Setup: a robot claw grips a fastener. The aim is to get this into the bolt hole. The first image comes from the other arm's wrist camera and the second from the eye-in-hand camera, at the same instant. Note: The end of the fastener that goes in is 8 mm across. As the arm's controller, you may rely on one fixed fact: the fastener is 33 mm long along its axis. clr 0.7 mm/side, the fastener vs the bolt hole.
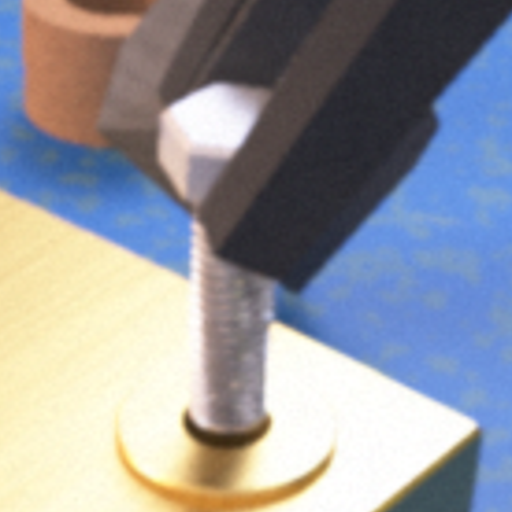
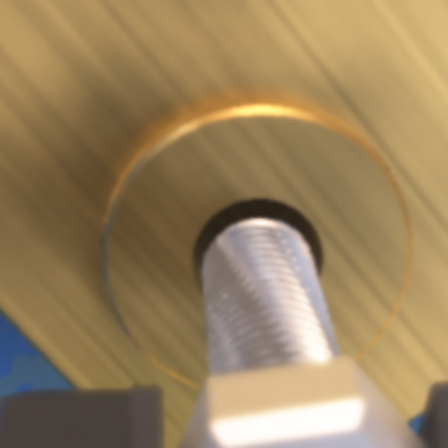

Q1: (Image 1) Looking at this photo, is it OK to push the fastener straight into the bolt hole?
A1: Yes. It's lined up and straight, so slide it straight in.
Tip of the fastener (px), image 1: (228, 409)
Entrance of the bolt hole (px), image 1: (226, 420)
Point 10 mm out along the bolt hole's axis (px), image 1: (230, 338)
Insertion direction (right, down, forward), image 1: [-0.08, 0.71, 0.70]
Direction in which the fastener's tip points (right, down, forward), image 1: [-0.09, 0.71, 0.70]
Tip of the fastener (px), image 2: (257, 270)
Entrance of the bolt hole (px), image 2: (257, 260)
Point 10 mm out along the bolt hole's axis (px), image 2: (268, 319)
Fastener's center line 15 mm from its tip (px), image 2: (274, 365)
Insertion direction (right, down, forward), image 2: [-0.01, -0.45, 0.89]
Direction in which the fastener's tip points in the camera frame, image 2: [-0.01, -0.45, 0.89]
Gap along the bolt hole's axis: 1 mm
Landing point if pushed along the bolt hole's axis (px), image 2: (256, 262)
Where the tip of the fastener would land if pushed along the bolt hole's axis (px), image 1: (227, 421)
